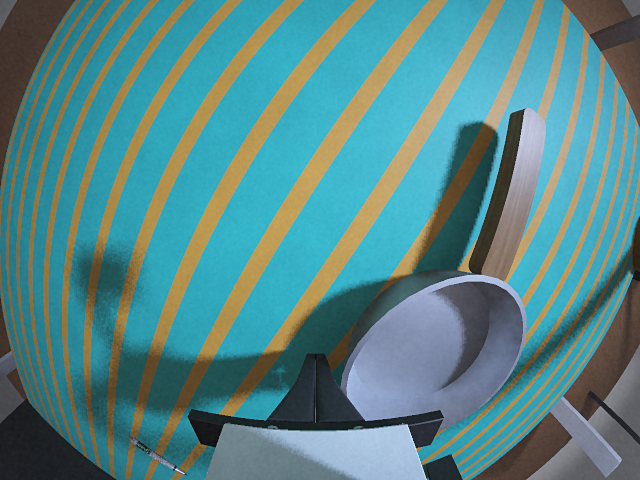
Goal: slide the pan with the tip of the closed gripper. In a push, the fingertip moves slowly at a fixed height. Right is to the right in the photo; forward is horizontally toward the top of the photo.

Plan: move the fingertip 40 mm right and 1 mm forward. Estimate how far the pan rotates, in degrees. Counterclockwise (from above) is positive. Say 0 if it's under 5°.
0
